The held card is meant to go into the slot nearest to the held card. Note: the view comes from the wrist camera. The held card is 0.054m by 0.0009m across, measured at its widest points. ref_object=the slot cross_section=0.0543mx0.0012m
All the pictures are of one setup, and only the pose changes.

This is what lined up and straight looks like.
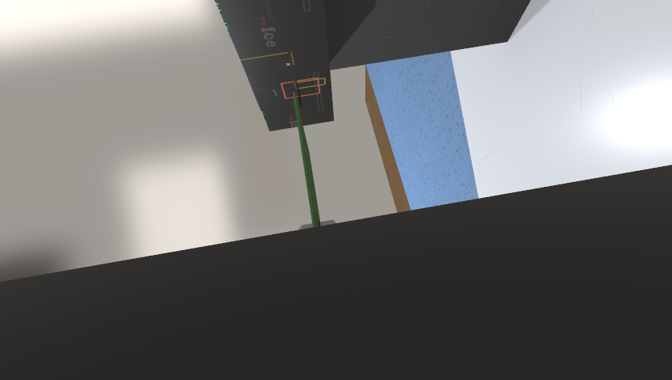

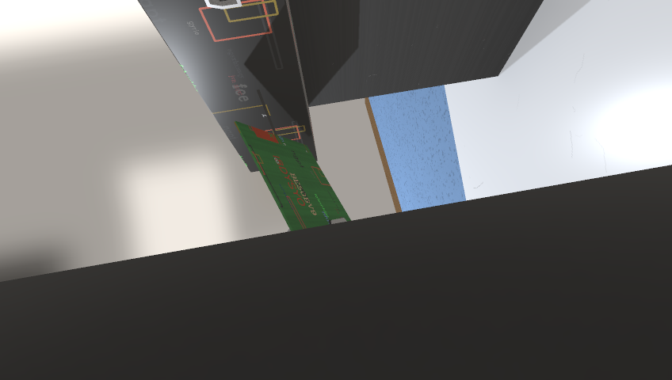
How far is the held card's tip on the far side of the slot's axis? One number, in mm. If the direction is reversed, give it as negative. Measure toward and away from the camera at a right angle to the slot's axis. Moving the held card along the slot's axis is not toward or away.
-3

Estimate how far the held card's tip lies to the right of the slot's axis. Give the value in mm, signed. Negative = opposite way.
1
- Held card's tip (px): (275, 135)

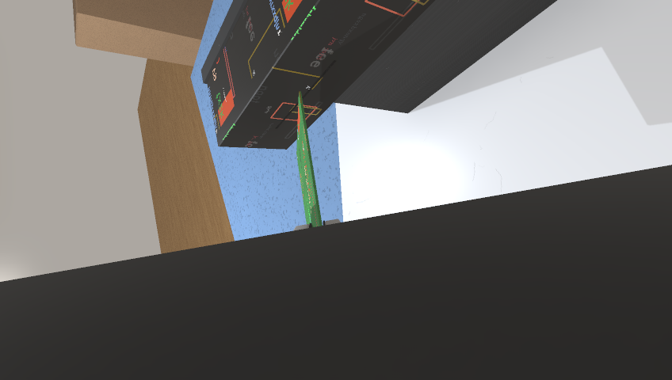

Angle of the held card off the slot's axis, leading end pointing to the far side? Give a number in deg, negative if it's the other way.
3.6

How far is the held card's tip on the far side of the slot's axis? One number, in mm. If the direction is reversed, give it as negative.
7

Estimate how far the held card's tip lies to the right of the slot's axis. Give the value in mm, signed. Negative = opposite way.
-5
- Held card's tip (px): (298, 126)

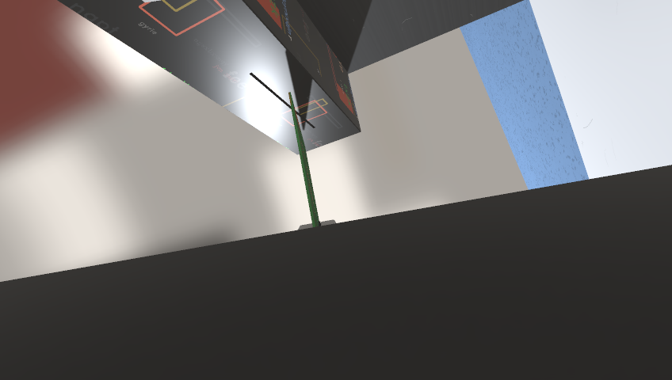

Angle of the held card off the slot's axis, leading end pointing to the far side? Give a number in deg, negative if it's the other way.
-2.4

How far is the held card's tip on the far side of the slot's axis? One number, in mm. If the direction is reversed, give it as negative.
6

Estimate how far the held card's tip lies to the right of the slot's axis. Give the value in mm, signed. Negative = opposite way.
3
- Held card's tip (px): (298, 123)

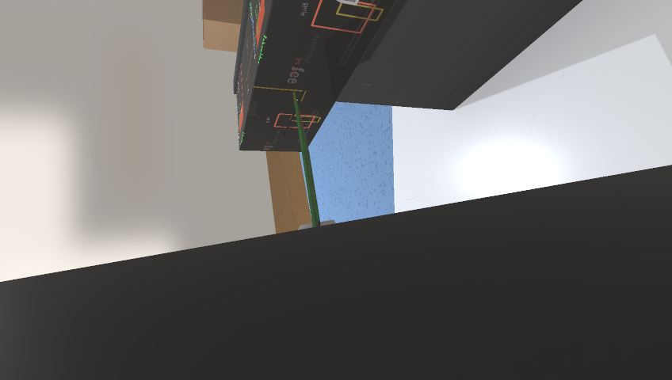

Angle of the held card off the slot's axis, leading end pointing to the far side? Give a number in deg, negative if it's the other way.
2.8

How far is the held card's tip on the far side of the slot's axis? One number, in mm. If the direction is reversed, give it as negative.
-7

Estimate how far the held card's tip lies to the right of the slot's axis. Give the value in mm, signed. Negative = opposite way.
2
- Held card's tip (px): (302, 126)

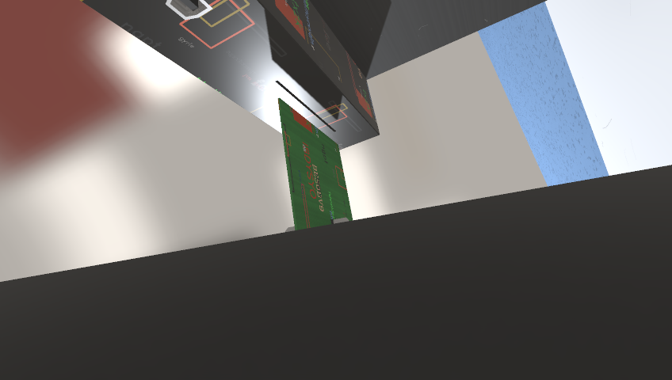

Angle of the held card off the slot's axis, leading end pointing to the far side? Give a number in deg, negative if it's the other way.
-0.1

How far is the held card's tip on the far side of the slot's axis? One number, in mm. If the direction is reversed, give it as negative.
0

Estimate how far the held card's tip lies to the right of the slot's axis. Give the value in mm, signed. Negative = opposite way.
0
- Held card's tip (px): (312, 124)

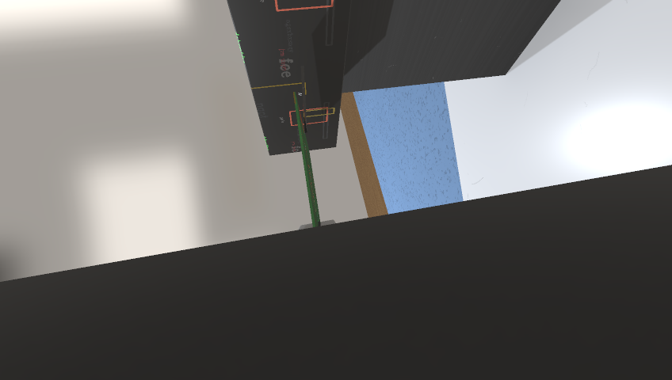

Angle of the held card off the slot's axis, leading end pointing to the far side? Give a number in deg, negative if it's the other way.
0.1

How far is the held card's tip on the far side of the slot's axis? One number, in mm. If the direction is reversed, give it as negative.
0

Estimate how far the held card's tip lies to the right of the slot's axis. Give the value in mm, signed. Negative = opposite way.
-3
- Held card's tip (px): (302, 126)

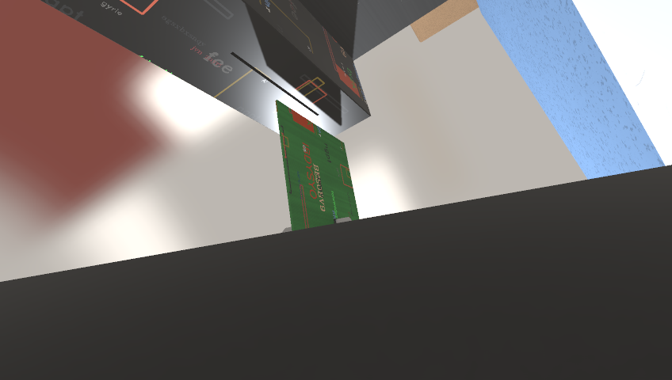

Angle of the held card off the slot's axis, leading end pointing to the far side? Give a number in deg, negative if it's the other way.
-4.3

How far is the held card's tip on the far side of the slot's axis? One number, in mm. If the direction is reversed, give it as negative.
21

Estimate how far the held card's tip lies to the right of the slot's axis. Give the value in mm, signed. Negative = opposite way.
11
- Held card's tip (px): (314, 124)
